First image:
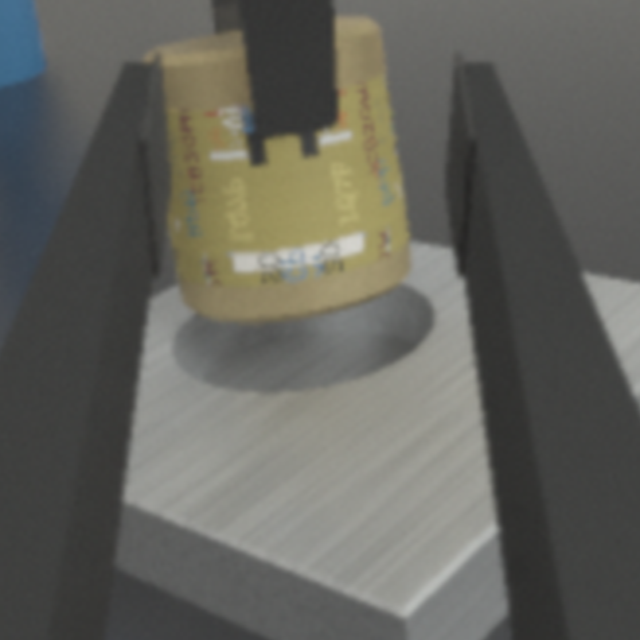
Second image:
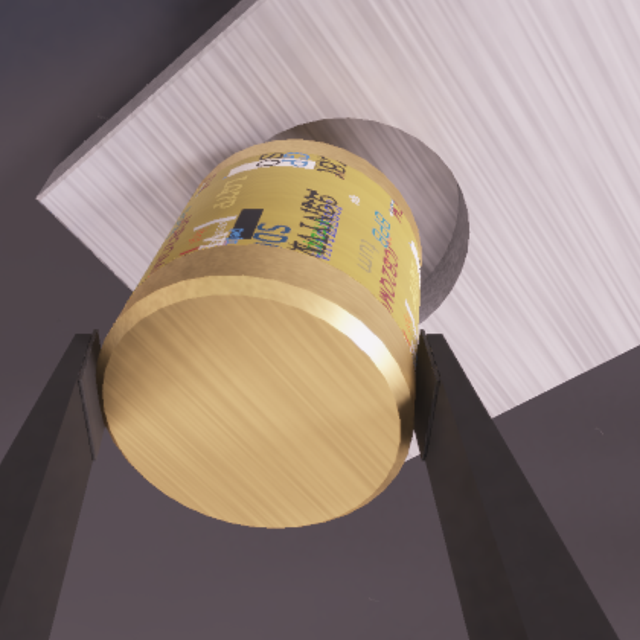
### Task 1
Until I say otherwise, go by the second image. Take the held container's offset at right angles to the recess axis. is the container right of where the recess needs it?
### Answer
no
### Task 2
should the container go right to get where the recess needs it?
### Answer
yes
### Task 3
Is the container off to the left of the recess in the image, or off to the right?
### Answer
It's off to the left.
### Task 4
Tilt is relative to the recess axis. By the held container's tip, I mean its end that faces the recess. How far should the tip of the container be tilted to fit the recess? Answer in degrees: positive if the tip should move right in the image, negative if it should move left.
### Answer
-8°
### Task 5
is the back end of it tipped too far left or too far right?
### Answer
left
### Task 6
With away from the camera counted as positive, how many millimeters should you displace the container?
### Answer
1.8 mm
